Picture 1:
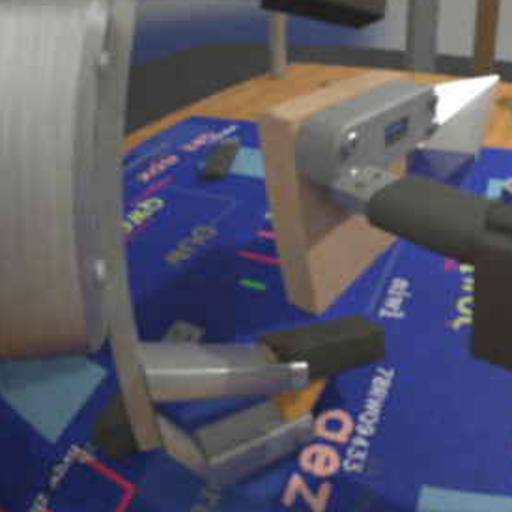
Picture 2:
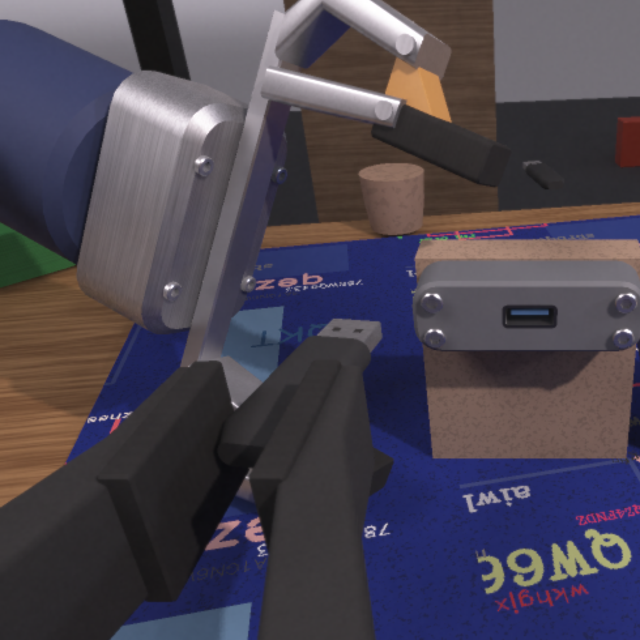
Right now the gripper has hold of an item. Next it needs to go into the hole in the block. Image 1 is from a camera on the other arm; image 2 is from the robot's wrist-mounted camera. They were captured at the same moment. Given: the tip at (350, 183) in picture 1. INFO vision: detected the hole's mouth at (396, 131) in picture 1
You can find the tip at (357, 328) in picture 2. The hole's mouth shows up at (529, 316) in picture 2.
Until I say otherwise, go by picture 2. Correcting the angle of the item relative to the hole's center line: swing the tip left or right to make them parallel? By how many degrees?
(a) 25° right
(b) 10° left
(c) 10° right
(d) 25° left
b

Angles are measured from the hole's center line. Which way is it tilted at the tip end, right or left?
right

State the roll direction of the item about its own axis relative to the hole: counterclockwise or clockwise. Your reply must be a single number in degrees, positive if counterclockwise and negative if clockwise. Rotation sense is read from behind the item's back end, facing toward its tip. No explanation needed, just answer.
0
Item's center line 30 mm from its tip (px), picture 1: (467, 226)
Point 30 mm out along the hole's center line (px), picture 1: (488, 150)
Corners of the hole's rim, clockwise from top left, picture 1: (386, 129), (407, 117), (406, 132), (386, 145)
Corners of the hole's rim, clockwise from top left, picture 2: (505, 308), (554, 308), (553, 325), (505, 325)
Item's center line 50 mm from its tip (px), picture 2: (251, 449)
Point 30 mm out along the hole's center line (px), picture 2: (529, 379)
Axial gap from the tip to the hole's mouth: 12.8 mm
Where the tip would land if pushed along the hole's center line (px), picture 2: (368, 304)
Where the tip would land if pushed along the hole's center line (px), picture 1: (307, 170)

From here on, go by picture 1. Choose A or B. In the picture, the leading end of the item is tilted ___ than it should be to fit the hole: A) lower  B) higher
B

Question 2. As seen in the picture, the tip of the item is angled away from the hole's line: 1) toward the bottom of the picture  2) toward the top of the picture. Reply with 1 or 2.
2

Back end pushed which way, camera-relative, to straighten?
Away from the camera.

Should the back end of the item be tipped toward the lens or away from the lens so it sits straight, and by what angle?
Away from the lens, 10°

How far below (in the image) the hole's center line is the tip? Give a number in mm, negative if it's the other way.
15.6

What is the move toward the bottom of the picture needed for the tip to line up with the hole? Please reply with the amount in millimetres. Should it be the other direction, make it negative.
-15.6
